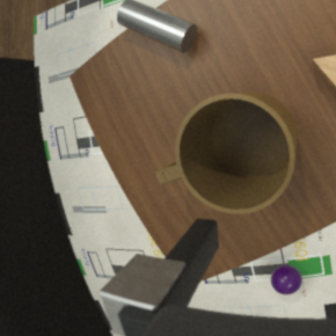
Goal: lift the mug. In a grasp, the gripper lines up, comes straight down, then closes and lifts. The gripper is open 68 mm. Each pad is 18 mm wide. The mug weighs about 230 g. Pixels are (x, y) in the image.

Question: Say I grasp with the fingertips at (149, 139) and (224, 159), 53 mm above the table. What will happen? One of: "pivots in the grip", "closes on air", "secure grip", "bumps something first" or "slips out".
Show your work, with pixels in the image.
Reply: Way in: clear.
The fingers overlap it by 32 mm from their tips.
Width at the pads: 6 mm
Once gripped, the pads press on it about 5° from head-on.
Weight: about 230 g
Center of mass: (239, 145), 35 mm horizontally from the middle of where it's gripped
The pads can hold that.
Answer: secure grip
